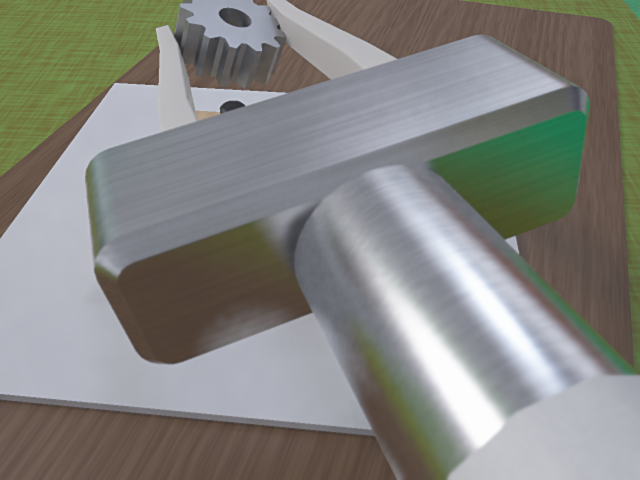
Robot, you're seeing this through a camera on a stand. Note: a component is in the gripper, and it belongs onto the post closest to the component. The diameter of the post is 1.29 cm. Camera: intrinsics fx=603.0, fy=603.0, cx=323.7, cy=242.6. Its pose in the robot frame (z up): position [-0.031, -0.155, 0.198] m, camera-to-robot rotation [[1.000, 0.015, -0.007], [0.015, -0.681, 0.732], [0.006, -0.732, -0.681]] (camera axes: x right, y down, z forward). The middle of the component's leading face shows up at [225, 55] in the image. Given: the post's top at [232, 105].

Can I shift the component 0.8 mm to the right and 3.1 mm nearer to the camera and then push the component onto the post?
Not yet. Tilt the component's rear end 18° to the left and 9° further from the camera, pivoting on its leading end. Then make that move, and slide it straight on.

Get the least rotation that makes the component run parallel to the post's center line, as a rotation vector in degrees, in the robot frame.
[-5, -19, 0]

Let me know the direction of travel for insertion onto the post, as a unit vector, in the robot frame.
[0.00, 0.00, -1.00]

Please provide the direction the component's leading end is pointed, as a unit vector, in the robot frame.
[-0.33, 0.08, -0.94]

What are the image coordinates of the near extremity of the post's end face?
[233, 110]

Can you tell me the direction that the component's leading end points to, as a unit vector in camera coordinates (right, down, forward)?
[-0.34, 0.63, 0.70]

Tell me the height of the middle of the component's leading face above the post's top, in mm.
24.4

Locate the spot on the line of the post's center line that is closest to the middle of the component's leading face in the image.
[227, 58]
